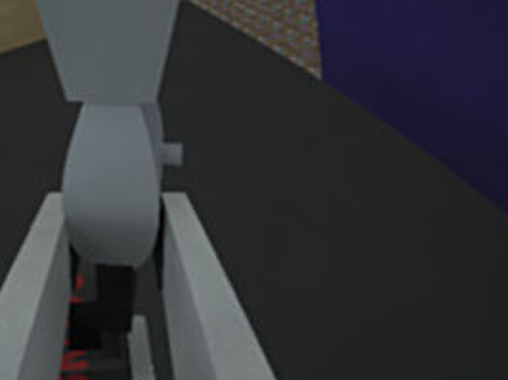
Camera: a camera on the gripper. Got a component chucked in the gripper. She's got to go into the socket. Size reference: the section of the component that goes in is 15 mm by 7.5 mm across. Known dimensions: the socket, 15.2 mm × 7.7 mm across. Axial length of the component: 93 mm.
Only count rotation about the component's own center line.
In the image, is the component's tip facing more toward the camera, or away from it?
away
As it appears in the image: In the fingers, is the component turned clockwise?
yes
